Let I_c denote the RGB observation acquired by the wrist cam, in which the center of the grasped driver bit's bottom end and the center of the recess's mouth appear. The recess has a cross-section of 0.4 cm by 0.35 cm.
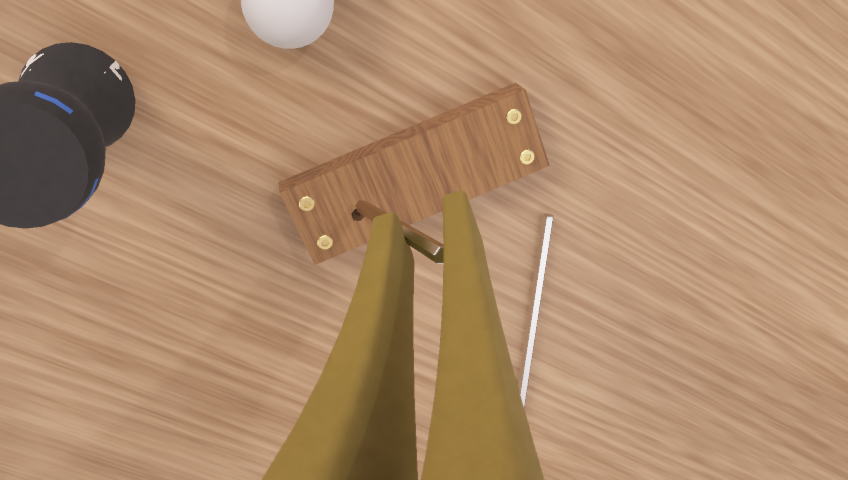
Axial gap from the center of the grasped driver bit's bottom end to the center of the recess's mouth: 4.7 mm
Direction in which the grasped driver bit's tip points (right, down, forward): [-0.27, -0.17, 0.95]
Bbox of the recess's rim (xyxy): [351, 208, 364, 220]
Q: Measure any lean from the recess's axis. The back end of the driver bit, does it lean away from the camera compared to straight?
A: No
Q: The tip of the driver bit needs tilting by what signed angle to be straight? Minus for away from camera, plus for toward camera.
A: +12°
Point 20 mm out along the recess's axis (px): (367, 242)
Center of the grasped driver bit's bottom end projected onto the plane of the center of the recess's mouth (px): (359, 200)
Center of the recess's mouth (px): (358, 214)
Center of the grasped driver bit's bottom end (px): (361, 206)
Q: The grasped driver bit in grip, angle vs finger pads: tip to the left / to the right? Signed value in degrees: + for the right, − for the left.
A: -20
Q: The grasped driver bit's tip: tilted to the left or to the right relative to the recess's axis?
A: Left
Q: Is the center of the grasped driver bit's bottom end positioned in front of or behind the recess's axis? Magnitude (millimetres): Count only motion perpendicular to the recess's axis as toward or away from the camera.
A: In front, 4.0 mm
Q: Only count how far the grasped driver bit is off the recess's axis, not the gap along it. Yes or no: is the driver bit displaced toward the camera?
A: Yes
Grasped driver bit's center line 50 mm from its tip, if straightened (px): (389, 286)
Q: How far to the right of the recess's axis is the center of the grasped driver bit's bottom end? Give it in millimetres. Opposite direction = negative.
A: 1.6
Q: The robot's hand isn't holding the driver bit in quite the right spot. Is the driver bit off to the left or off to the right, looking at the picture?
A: It's off to the right.
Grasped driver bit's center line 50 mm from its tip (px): (406, 233)
